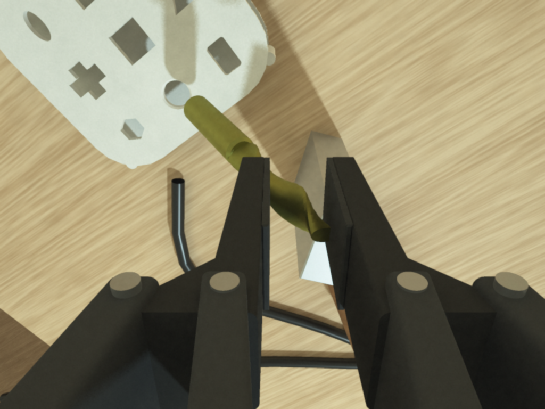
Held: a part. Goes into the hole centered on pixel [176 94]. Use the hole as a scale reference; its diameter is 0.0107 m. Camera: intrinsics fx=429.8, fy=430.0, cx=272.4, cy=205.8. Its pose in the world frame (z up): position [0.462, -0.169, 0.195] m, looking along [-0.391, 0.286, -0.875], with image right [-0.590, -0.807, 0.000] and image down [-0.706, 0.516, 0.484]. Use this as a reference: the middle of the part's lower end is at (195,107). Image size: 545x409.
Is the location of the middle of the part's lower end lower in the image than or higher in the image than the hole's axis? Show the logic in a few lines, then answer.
Leading end at (195,107), hole at (176,94)
Gap along the axis ≈ 12.5 mm
Pushed straight in, it lands at (200,98)
Its miss has a component of 4.2 px down in the image
Scale that way ≈ 2.5 px/mm
Offset = 4.2 / 2.5 = 1.7 mm
So: lower
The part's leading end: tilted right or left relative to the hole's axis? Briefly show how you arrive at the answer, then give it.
Leading end at (195,107)
50 mm back along its center line: (263,173)
If it were straight, that would be at (166,158)
The difference has a component of 91.1 px right
At about 3.48 px/mm, that's 91.1 / 3.48 = 26.2 mm
Its back end leans asin(26.2 / 50) = 32° that way, so its leading end points left
So: left
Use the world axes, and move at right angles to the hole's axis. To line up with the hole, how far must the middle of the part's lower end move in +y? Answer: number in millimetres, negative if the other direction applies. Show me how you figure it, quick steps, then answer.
Move right ≈ -9.4 mm, along [-0.59, -0.81, 0.00]
Move down in the image ≈ -1.7 mm, along [-0.81, 0.59, 0.00]
y: -9.4 × -0.81 + -1.7 × 0.59 = 6.6 mm
So: 6.6
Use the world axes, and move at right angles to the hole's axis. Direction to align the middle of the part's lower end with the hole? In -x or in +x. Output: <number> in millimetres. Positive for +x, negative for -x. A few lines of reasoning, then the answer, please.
Move right ≈ -9.4 mm, along [-0.59, -0.81, 0.00]
Move down in the image ≈ -1.7 mm, along [-0.81, 0.59, 0.00]
x: -9.4 × -0.59 + -1.7 × -0.81 = 6.9 mm
So: 6.9
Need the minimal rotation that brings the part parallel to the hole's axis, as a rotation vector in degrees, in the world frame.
[-20, 27, 0]
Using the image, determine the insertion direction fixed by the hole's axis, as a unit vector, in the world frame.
[0.00, 0.00, -1.00]
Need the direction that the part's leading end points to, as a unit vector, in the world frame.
[0.44, 0.33, -0.84]
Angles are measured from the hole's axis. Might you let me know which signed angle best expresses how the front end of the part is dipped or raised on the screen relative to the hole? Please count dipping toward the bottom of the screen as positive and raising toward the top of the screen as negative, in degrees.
-10°
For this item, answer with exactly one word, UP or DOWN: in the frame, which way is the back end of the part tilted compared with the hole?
DOWN
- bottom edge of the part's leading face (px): (195,117)
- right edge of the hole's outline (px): (189,94)
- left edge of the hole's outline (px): (162,94)
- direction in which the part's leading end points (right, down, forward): [-0.52, -0.55, 0.65]
